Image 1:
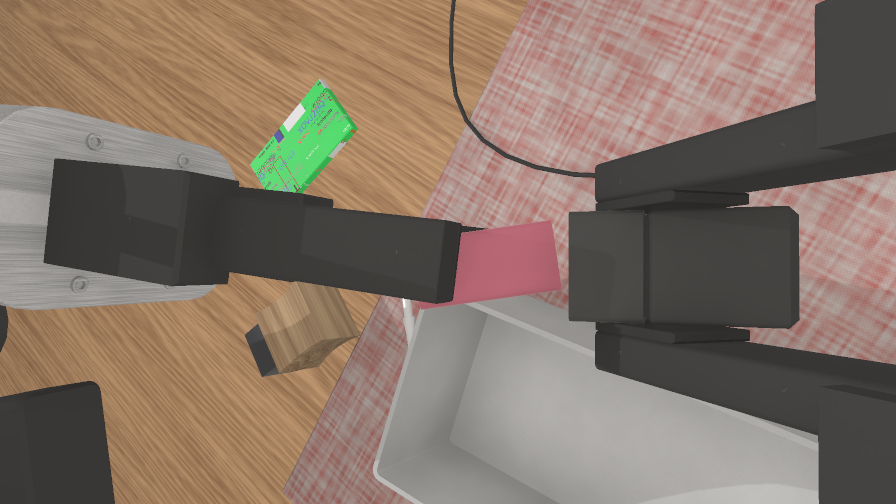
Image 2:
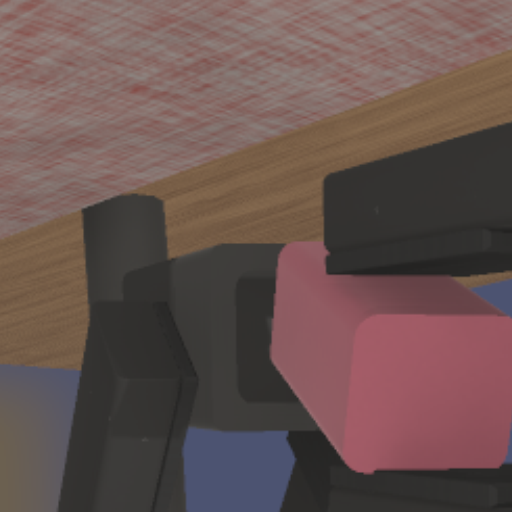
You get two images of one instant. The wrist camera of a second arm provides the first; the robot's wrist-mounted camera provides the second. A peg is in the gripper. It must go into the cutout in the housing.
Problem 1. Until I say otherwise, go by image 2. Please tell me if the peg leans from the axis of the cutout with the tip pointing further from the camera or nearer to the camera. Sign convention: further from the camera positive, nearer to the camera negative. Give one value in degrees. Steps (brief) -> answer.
Tip at (341, 307)
30 mm back along its center line: (418, 382)
If it were straight, that would be at (463, 292)
The difference has a component of 45.4 px nearer to the camera
At about 8.73 px/mm, that's 45.4 / 8.73 = 5.2 mm
Its tail end leans asin(5.2 / 30) = 10° that way, so its tip points further from the camera
Final answer: +10
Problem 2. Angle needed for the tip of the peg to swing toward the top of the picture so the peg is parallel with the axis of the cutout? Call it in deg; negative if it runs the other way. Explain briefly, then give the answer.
Tip at (341, 307)
30 mm back along its center line: (418, 382)
If it were straight, that would be at (463, 292)
The difference has a component of 85.2 px toward the bottom of the picture
At about 9.44 px/mm, that's 85.2 / 9.44 = 9.0 mm
Its tail end leans asin(9.0 / 30) = 17° that way, so its tip points toward the top of the picture
Final answer: -17
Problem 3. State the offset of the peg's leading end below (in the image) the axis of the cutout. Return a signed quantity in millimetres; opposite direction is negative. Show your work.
Tip at (341, 307), cutout at (301, 337)
Gap along the axis ≈ 6.9 mm
Pushed straight in, it lands at (319, 310)
Its miss has a component of 24.8 px toward the top of the picture
Scale that way ≈ 7.46 px/mm
Offset = 24.8 / 7.46 = 3.3 mm
Final answer: -3.3
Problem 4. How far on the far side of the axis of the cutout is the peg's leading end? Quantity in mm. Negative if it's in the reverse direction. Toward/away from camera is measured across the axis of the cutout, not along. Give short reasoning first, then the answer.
Image 2: tip at (341, 307), cutout at (301, 337)
Image 1: tip at (552, 256), cutout at (577, 266)
Let g be the gap along the axis, d the offset away from image 2's camera, and s the offset downward in image 2
s ≈ -3.3 mm
In image 2 it looks 5.3 mm out along the axis: 0.39 g + 0.92 d + 0.02 s = 5.3
In image 1 it looks 6.2 mm out along the axis: 0.99 g - 0.01 d + 0.15 s = 6.2
Solving: g = 6.8 mm, d = 3.0 mm
Final answer: +3.0
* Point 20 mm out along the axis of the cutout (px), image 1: (498, 266)
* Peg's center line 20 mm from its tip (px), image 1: (474, 267)
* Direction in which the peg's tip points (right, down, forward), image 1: [0.99, -0.14, -0.03]
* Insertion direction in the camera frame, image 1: [0.94, 0.00, -0.35]
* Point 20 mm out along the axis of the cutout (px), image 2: (368, 331)
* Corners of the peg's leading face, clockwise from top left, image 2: (279, 240), (414, 243), (400, 372), (268, 370)
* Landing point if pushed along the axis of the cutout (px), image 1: (579, 255)
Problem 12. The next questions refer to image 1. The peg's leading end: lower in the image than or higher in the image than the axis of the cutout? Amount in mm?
Higher, 2.6 mm
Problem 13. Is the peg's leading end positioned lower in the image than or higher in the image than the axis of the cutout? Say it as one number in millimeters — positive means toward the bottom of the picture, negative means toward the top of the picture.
-2.6
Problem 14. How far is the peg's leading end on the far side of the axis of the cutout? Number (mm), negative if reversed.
+3.6
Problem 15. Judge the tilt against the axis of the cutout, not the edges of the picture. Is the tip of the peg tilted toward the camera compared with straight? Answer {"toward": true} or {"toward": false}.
{"toward": false}
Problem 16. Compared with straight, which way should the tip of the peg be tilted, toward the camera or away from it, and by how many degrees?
Toward the camera, 19°
